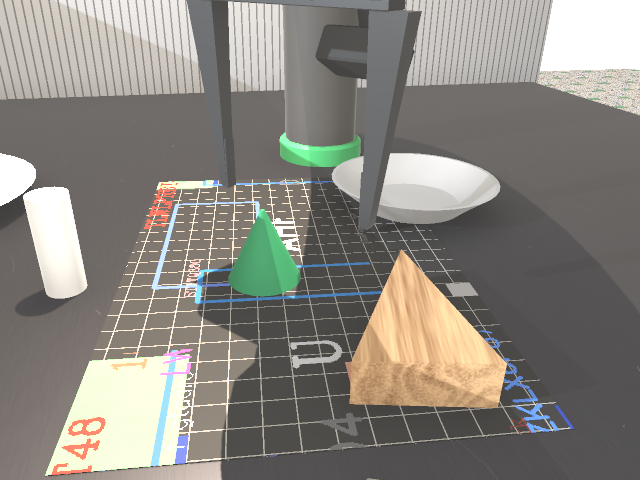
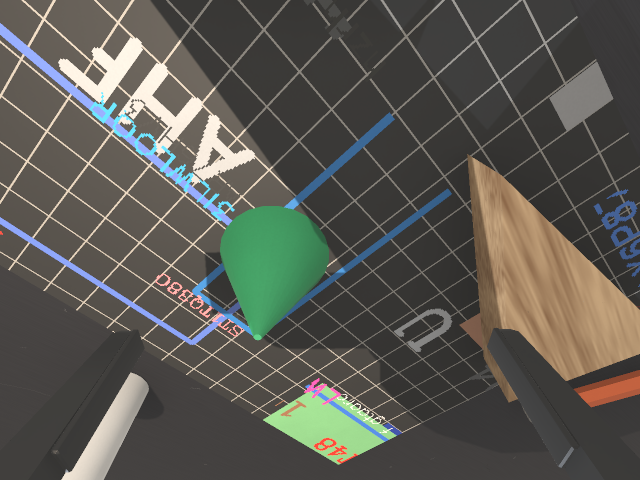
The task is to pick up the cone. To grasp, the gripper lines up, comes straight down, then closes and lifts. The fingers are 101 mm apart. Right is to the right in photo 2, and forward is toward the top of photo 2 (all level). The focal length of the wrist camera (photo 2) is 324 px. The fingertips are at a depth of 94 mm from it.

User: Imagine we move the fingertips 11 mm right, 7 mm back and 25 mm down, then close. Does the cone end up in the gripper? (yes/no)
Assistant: yes

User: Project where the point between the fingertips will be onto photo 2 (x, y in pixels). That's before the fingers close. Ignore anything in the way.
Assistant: [345, 300]

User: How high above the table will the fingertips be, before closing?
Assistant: 30 mm
